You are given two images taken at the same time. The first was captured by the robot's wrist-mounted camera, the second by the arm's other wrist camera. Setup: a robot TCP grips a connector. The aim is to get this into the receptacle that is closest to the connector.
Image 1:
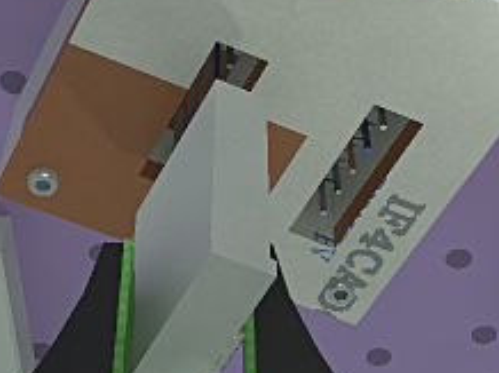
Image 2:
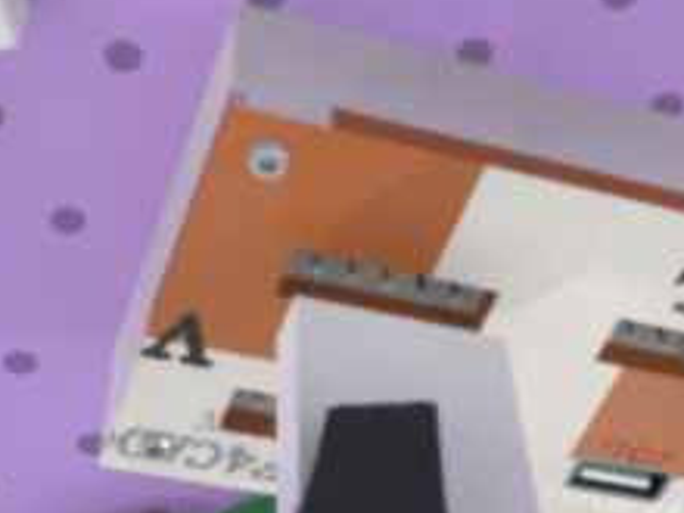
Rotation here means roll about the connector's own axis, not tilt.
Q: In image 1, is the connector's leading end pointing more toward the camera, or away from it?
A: away

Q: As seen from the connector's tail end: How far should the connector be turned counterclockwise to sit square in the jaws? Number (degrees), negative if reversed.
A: 25

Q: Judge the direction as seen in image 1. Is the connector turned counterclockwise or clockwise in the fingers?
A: clockwise
